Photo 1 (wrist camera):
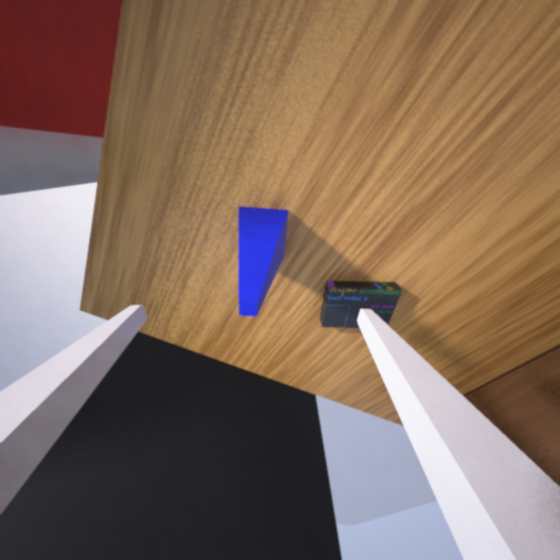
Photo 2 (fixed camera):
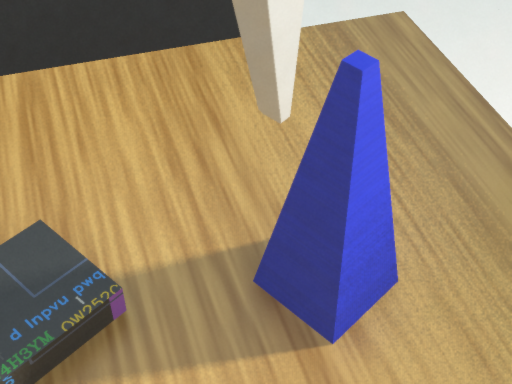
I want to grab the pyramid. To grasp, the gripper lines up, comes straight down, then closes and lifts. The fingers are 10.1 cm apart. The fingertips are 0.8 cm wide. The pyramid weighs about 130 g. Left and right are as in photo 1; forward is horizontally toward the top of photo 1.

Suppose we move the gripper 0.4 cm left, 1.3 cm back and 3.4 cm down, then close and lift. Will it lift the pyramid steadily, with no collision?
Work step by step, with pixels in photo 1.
Open fingertips: (175, 292) and (331, 294)
Their height above the table: 10.7 cm
Way in: clear.
The fingers overlap it by 2.3 cm from their tips.
Width at the pads: 1.6 cm
Once gripped, the pads press on it about 10° from head-on.
Weight: about 130 g
Center of mass: (260, 246), 0.6 cm horizontally from the middle of where it's gripped
The pads can hold that.
Answer: Yes.

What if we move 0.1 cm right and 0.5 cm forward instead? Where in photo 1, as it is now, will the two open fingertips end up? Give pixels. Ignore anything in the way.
(144, 302) and (364, 305)

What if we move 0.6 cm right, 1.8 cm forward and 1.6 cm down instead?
(164, 261) and (368, 266)
